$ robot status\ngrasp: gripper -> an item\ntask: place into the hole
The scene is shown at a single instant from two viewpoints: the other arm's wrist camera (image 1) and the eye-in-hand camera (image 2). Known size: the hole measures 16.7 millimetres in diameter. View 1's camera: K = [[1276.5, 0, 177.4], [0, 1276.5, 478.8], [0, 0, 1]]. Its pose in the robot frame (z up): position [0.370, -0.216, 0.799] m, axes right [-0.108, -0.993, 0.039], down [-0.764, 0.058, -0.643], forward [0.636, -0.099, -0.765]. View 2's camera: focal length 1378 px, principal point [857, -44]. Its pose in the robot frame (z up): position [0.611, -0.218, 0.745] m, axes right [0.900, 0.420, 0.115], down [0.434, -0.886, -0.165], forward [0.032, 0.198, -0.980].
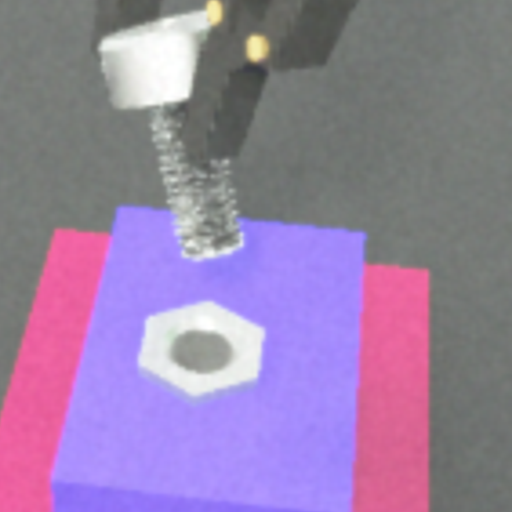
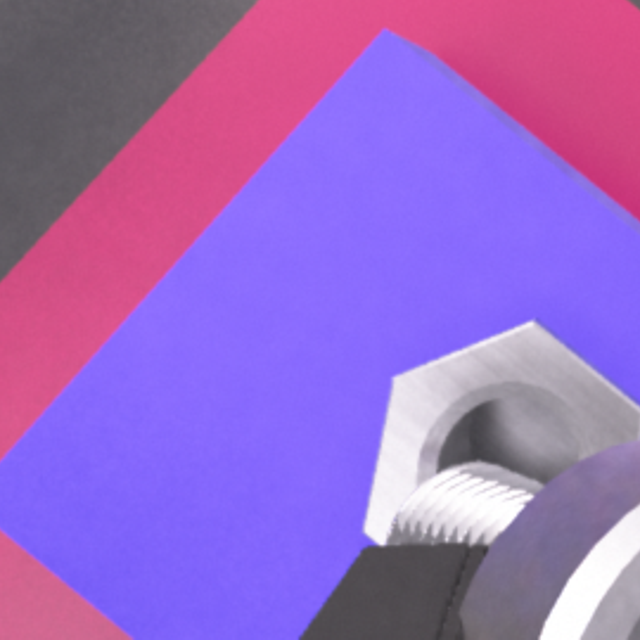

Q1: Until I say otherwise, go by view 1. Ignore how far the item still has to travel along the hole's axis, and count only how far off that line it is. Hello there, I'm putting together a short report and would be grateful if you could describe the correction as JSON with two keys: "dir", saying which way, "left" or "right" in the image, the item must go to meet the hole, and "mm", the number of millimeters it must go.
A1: {"dir": "left", "mm": 0.8}

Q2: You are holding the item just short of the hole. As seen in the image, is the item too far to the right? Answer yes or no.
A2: Yes

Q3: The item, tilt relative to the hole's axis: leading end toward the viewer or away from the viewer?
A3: Toward

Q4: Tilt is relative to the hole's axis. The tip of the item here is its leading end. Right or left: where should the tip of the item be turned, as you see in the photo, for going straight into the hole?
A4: left

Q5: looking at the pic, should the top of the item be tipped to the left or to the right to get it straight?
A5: right

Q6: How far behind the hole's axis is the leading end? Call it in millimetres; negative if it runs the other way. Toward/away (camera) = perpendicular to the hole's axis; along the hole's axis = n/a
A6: 0.4
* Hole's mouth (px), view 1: [202, 345]
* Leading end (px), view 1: [212, 250]
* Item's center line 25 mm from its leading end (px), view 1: [189, 146]
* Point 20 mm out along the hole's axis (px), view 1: [206, 286]
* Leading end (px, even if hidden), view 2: [460, 547]
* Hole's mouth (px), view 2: [505, 471]
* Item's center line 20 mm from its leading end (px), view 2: [545, 595]
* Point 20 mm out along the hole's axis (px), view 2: [480, 510]
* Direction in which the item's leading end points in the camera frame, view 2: [-0.59, 0.14, 0.80]
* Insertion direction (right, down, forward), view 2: [-0.11, 0.16, 0.98]
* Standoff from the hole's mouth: 31.1 mm
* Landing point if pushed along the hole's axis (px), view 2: [504, 480]
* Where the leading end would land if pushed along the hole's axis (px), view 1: [205, 344]
